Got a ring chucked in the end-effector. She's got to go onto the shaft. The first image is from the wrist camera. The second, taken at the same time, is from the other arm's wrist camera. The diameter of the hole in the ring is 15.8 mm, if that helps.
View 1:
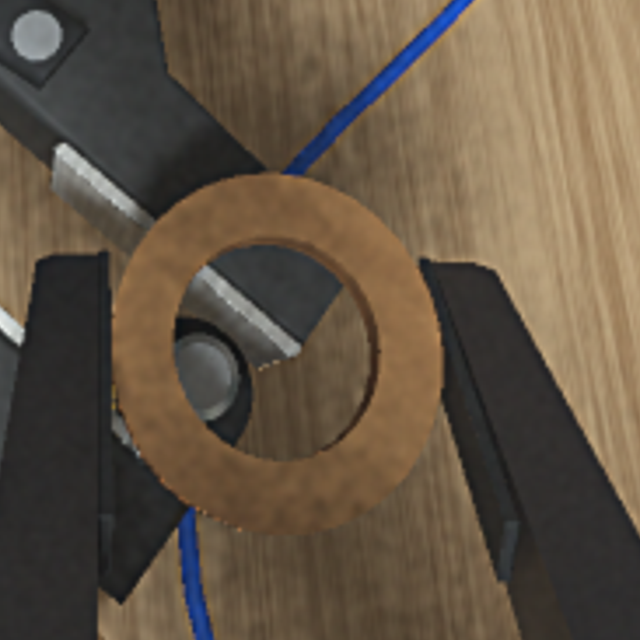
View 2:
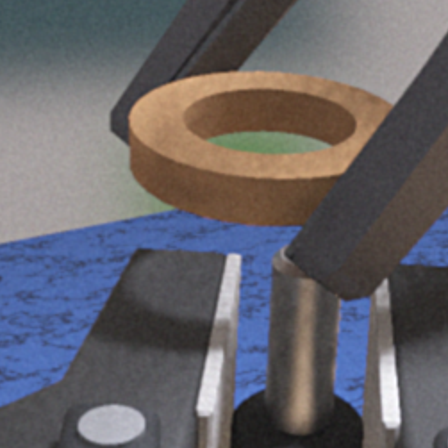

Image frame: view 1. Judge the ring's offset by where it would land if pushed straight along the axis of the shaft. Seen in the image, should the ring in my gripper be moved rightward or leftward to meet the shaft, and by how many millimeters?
Leftward, 5 mm
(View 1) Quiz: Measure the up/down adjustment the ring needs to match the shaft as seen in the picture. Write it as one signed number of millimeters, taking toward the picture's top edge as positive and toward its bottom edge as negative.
-1 mm
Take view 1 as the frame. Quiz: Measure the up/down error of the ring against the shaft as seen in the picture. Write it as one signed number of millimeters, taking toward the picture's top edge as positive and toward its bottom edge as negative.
+1 mm
